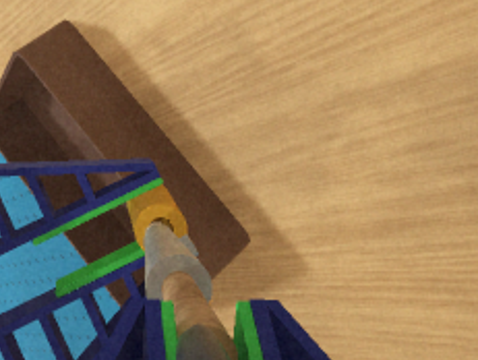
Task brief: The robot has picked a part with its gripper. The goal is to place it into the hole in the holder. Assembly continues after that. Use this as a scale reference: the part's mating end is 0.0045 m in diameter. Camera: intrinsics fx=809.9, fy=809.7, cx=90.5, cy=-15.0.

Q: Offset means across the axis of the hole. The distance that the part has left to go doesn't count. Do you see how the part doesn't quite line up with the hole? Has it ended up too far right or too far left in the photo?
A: It's ended up too far left.
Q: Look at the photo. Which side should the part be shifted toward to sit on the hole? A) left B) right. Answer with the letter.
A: B
